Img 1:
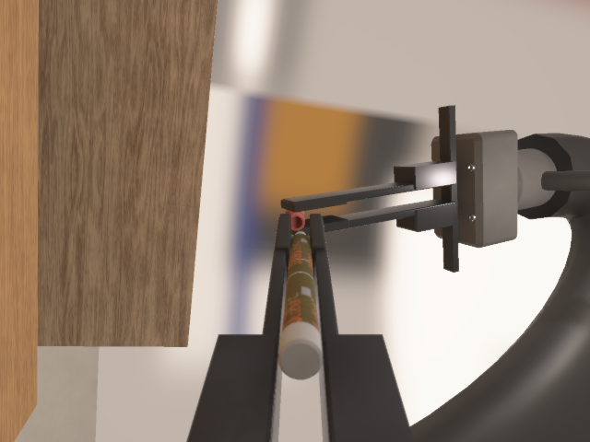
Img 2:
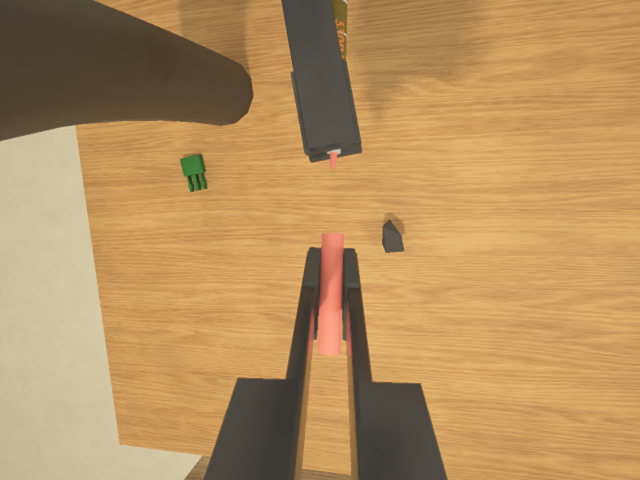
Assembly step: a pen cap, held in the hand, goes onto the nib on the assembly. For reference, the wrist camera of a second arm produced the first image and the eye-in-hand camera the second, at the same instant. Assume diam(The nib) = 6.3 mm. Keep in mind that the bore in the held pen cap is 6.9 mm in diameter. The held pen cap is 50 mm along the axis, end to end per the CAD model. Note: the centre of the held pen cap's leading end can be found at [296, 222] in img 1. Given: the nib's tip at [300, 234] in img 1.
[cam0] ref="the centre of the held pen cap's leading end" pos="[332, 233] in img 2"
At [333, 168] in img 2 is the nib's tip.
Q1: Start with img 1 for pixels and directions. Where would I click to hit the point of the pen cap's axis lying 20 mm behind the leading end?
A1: [296, 216]
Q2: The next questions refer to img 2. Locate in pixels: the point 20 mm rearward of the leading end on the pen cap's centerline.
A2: [331, 280]
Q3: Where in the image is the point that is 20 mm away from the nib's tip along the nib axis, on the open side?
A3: [331, 216]
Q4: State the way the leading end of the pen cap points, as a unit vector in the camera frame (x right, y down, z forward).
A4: [0.03, -1.00, 0.04]
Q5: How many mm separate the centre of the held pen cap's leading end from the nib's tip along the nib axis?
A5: 27 mm
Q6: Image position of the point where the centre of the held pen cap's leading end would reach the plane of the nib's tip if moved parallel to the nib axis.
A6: [334, 170]
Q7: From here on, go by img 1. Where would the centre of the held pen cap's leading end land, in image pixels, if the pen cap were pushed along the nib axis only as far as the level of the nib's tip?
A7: [295, 233]
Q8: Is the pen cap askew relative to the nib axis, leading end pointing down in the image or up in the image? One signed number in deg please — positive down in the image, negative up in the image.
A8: 0
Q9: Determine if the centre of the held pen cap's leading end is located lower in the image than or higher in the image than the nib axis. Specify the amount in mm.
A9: 0 mm
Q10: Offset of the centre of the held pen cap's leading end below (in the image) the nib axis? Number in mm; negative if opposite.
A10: 0
